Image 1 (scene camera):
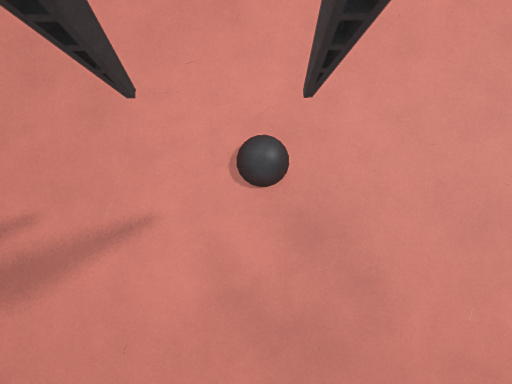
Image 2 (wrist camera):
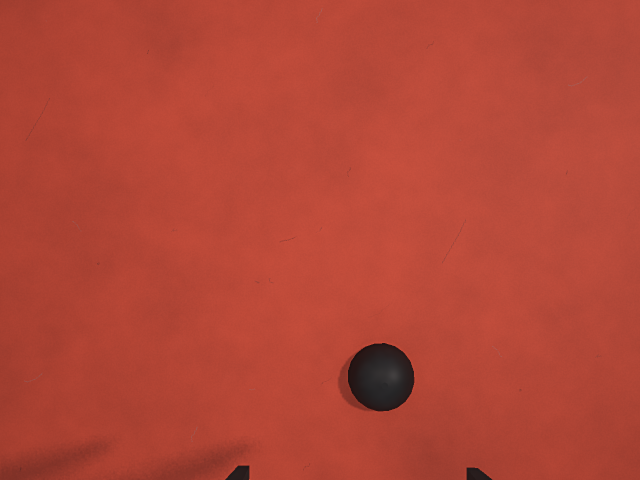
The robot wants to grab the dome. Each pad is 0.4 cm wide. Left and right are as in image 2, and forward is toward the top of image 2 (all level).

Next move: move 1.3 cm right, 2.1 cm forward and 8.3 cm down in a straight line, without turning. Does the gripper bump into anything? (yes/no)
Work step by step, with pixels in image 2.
Path of the gripper's tip: [357, 472] to [372, 353]
Height above the table: 11.0 cm to 2.7 cm
Nothing is in the way.
Answer: no
